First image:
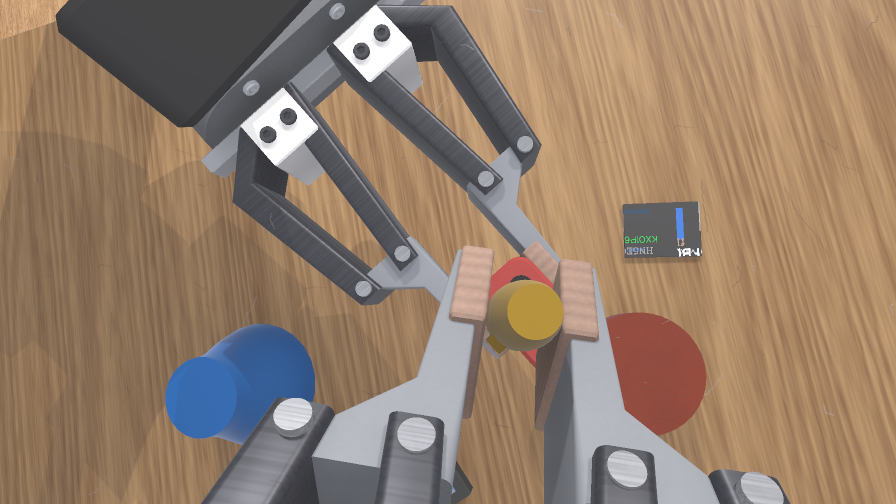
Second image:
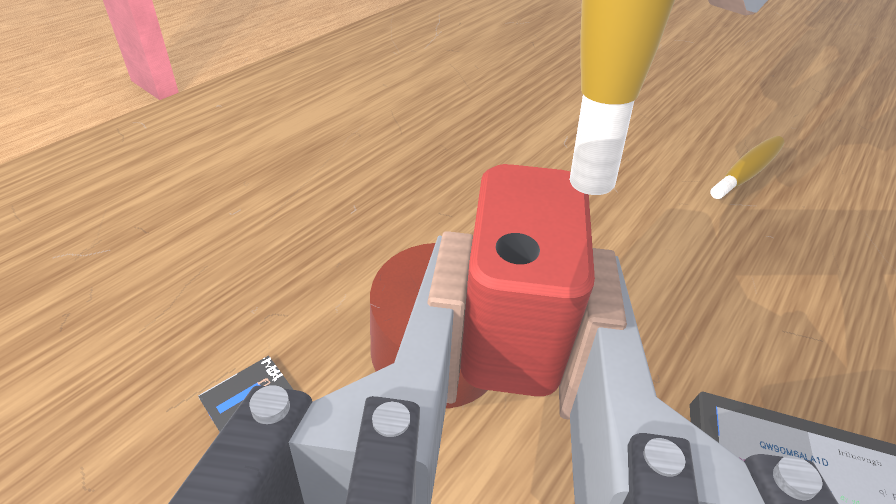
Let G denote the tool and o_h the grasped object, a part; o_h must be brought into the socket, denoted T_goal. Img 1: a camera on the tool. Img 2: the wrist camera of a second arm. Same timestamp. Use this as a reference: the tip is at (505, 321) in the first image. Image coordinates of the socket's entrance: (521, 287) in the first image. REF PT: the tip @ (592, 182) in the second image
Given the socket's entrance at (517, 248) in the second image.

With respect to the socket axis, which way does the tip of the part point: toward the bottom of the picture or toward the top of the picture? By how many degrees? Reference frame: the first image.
up, 1°
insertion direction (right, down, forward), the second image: [-0.03, 0.69, 0.72]

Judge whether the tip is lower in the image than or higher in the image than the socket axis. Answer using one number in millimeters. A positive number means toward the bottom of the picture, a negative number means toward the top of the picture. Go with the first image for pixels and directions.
9.4
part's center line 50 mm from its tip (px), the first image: (522, 315)
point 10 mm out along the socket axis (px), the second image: (526, 198)
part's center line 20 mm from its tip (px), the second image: (618, 43)

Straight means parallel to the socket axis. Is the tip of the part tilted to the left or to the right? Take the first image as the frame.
The tip is tilted to the left.

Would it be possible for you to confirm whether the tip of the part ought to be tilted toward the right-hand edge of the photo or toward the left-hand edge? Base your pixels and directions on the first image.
It ought to be tilted toward the right-hand edge.
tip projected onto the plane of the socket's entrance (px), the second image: (577, 235)
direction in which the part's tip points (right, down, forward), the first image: [0.05, 0.14, 0.99]
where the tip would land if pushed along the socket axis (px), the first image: (506, 322)

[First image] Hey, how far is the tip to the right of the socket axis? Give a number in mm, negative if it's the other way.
-4.0
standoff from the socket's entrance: 10.5 mm
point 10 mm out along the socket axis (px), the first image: (520, 283)

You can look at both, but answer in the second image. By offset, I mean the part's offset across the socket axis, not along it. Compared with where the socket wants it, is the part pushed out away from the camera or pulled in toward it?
Pushed out

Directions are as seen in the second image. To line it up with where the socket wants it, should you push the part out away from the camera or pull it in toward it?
Pull in
